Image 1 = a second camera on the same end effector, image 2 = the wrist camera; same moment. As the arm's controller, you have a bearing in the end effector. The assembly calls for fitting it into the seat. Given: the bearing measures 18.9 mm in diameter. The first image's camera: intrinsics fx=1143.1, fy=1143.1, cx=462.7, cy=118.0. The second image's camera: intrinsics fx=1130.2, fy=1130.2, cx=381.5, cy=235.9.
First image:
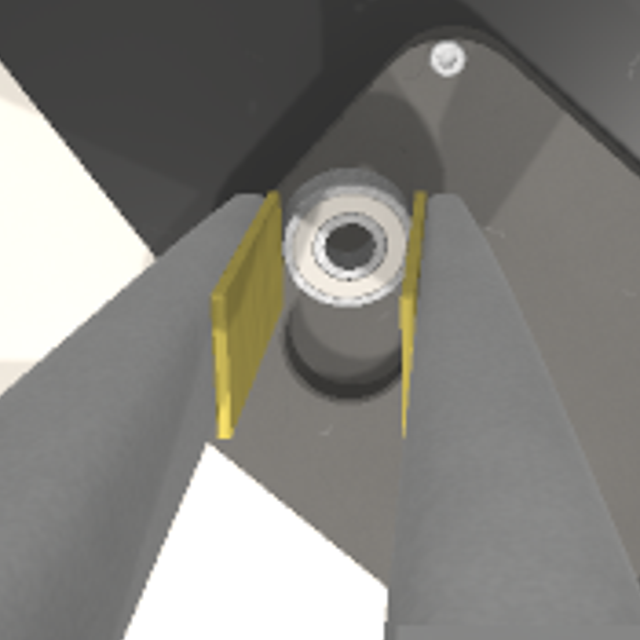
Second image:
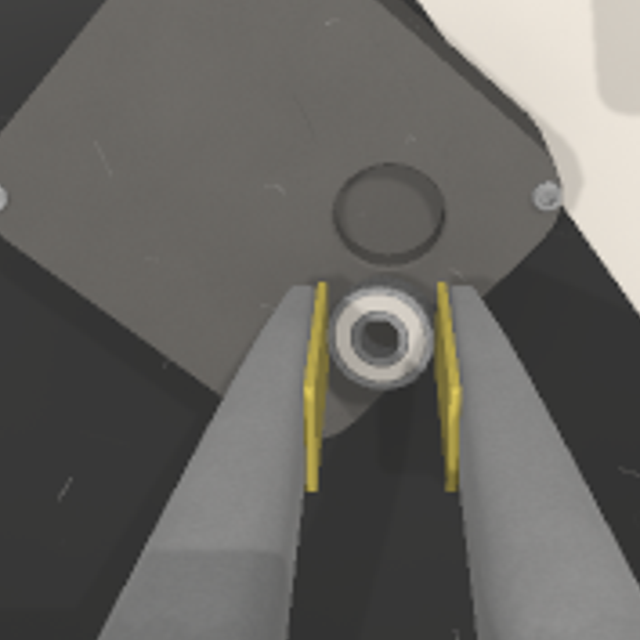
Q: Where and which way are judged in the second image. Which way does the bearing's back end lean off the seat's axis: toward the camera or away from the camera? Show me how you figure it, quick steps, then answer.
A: Leading end at (384, 327)
10 mm back along its center line: (375, 347)
If it were straight, that would be at (385, 355)
The difference has a component of 7.9 px toward the camera
At about 5.18 px/mm, that's 7.9 / 5.18 = 1.5 mm
Its back end leans asin(1.5 / 10) = 9° that way, so its leading end points away from the camera
Answer: Toward
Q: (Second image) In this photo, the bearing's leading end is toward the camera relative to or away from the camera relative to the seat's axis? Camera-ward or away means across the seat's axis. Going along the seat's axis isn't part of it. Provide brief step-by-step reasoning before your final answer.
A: The second image: leading end at (384, 327), seat at (389, 218)
The first image: leading end at (347, 229), seat at (347, 340)
Let g be the gap along the axis, d the offset away from the second image's camera, and s the offset to the right in the second image
s ≈ -1.4 mm
In the second image it looks 19.3 mm out along the axis: 0.38 g + 0.92 d + 0.01 s = 19.3
In the first image it looks -15.1 mm out along the axis: 0.37 g - 0.88 d + 0.29 s = -15.1
Solving: g = 5.2 mm, d = 18.9 mm
Answer: Away
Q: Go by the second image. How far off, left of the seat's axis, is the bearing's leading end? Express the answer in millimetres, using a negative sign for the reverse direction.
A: 1.4
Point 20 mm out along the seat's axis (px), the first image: (331, 395)
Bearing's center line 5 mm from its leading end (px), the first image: (349, 243)
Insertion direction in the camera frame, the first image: [0.01, -0.17, 0.98]
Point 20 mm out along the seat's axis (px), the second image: (391, 266)
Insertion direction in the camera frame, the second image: [-0.01, -0.40, 0.92]
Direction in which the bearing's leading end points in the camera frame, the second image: [0.16, -0.25, 0.95]
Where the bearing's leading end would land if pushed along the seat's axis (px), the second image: (384, 314)
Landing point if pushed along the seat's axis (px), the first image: (351, 220)
